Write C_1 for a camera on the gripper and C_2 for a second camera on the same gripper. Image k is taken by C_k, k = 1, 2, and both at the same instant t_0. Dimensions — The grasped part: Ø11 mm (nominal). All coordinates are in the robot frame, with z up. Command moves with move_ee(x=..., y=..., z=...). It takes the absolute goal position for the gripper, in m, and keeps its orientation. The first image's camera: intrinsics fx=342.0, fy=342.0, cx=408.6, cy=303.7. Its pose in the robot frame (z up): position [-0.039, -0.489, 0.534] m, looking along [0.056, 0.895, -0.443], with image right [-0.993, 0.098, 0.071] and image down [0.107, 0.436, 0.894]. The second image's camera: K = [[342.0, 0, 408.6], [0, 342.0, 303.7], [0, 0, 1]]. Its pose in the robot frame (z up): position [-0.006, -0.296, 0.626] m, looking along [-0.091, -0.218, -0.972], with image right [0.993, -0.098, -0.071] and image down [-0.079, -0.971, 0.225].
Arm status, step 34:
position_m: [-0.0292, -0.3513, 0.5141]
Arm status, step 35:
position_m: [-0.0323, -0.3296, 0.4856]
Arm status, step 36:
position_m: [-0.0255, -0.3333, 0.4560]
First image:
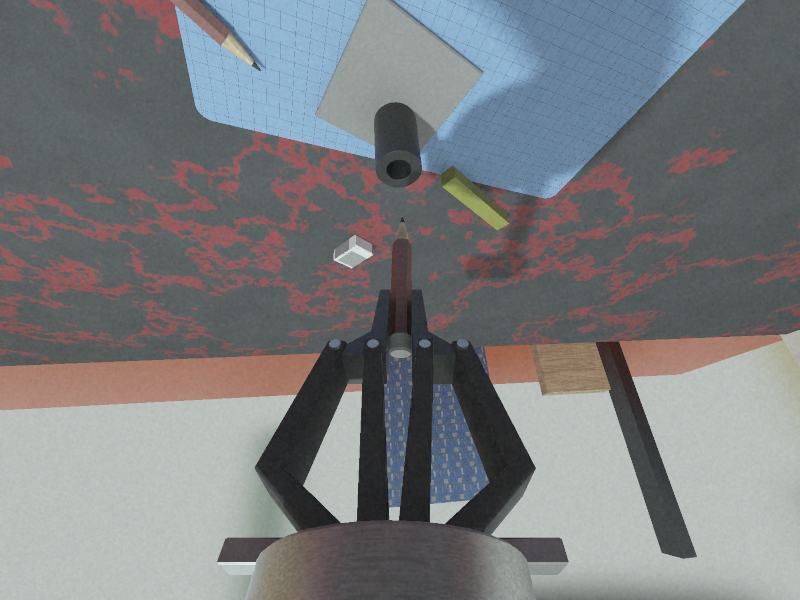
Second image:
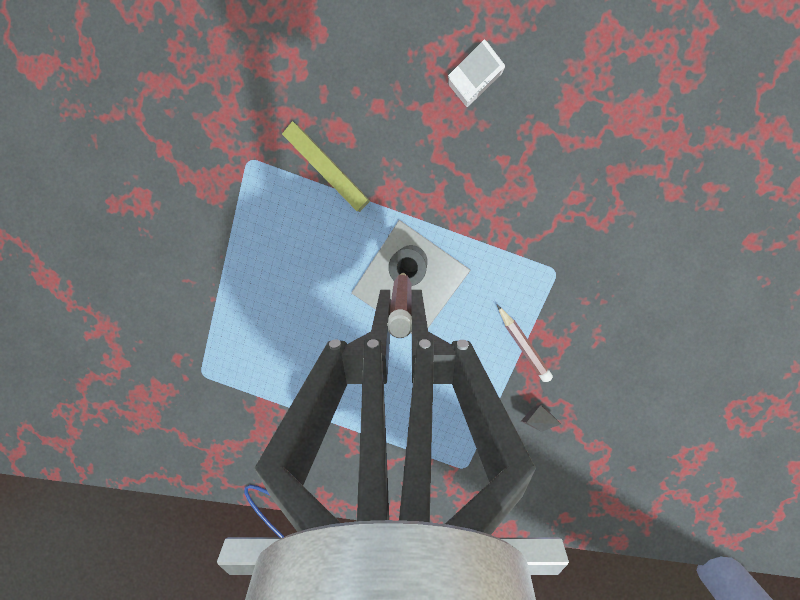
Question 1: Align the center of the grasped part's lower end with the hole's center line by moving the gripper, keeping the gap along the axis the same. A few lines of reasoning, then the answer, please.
Now at [-0.0255, -0.3333, 0.4560]
Move by [-0.0002, -0.0012, 0.0000]
x: -0.0255 - 0.0002 = -0.0257
y: -0.3333 - 0.0012 = -0.3345
z: 0.4560 + 0.0000 = 0.4560
=> move_ee(x=-0.0257, y=-0.3345, z=0.4560)
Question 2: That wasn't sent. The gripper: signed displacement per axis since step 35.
[0.0068, -0.0037, -0.0296]
